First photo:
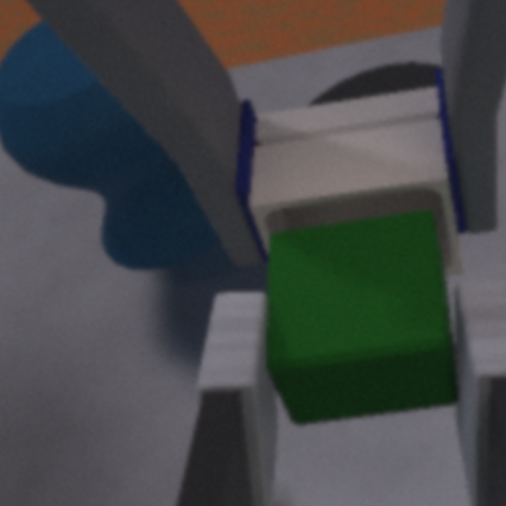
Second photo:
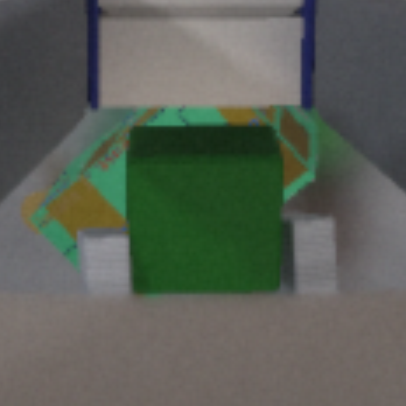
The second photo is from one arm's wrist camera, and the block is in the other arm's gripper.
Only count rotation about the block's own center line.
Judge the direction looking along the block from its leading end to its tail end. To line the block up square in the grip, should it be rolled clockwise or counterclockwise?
Counterclockwise

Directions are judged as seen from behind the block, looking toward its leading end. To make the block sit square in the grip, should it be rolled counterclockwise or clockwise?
Clockwise
